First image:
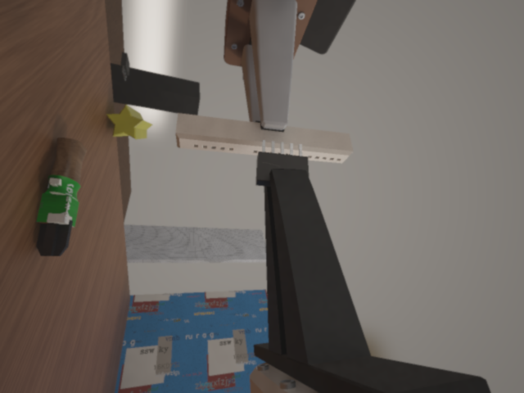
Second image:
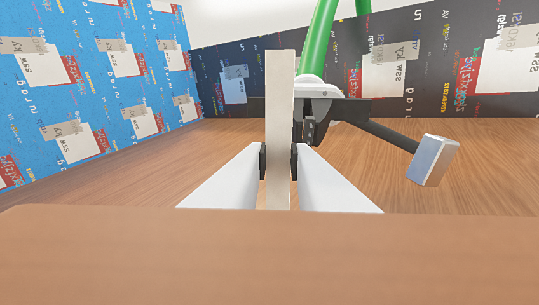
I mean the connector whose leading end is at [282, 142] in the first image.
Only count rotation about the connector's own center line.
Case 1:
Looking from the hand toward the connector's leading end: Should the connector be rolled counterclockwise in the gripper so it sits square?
no

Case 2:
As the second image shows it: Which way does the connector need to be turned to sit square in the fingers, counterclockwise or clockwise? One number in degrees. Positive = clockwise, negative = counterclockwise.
-4
